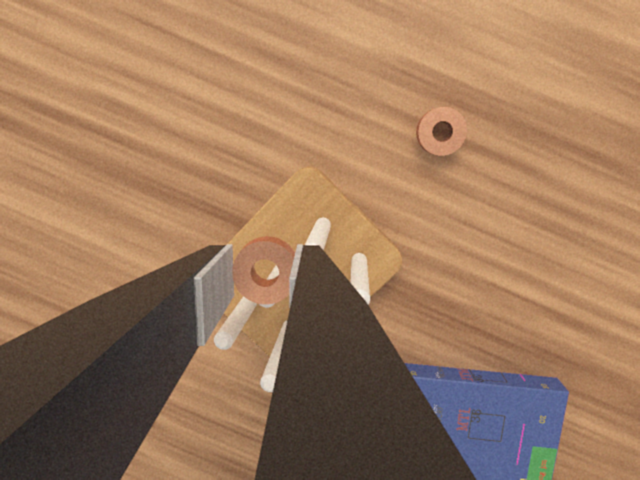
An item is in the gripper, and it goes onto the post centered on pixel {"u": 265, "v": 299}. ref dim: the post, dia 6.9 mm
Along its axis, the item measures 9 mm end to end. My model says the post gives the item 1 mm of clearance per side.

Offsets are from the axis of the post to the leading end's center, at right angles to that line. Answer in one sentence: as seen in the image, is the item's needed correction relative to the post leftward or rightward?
Its needed correction is leftward.

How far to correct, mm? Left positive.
1.7 mm

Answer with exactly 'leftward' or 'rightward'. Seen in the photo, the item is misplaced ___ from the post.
rightward

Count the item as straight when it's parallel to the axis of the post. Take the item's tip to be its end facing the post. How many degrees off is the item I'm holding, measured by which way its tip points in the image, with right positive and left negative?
-4°

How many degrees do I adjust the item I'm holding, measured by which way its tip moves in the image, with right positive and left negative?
4°

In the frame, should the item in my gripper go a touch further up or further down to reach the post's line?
down

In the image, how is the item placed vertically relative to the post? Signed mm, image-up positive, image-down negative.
+12.8 mm

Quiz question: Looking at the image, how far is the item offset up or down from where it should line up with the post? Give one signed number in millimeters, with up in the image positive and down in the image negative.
+12.8 mm
